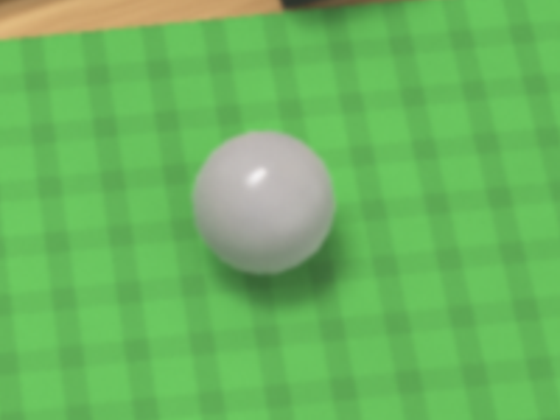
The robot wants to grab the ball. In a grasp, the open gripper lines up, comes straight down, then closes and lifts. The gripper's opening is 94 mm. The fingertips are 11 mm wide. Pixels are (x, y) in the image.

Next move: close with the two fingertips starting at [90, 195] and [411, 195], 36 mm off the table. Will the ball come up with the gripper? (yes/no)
no
